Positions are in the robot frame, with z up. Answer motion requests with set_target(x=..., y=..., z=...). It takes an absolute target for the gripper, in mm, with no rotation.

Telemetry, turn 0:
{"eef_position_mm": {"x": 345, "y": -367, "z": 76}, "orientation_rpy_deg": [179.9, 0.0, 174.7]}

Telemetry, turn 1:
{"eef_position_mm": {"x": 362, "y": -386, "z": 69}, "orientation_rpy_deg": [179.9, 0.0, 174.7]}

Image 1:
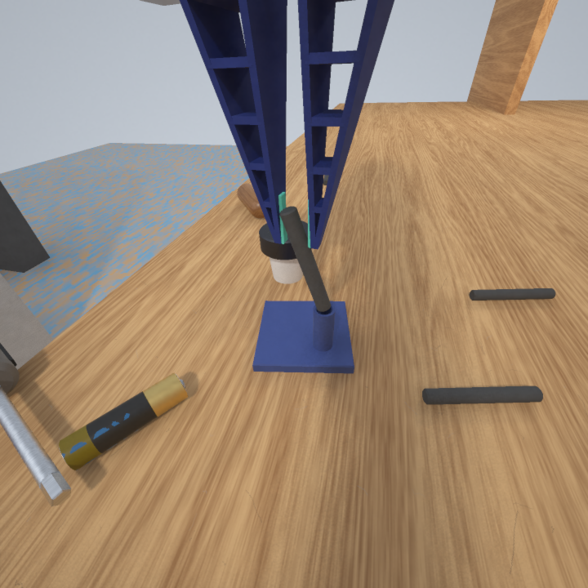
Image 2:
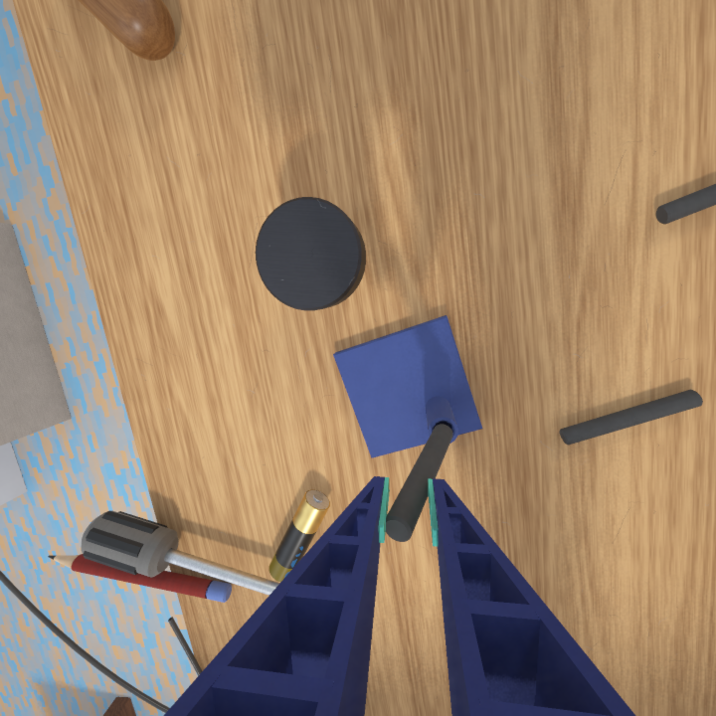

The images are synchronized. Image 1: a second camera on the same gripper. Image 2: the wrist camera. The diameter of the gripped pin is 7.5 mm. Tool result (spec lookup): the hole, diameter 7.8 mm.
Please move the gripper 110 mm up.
set_target(x=362, y=-386, z=179)

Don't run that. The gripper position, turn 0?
{"x": 345, "y": -367, "z": 76}

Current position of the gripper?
{"x": 362, "y": -386, "z": 69}
